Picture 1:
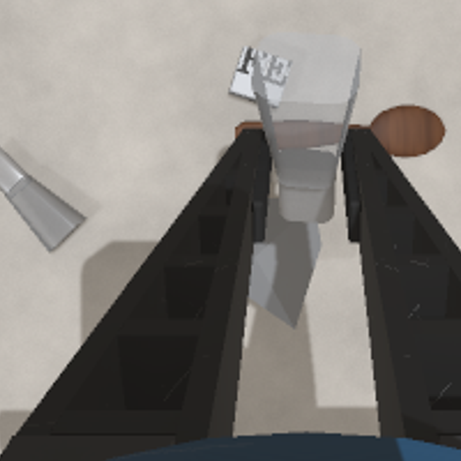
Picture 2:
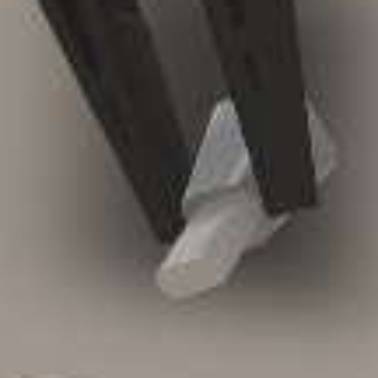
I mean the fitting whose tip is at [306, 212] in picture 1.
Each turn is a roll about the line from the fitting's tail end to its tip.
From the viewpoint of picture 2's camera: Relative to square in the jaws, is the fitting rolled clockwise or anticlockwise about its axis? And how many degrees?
5 degrees anticlockwise
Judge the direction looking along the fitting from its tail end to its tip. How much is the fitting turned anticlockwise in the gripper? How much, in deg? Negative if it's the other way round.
-5
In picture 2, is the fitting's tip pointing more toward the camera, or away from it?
Toward
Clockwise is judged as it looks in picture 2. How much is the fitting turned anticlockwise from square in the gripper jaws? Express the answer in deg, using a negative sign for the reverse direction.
5
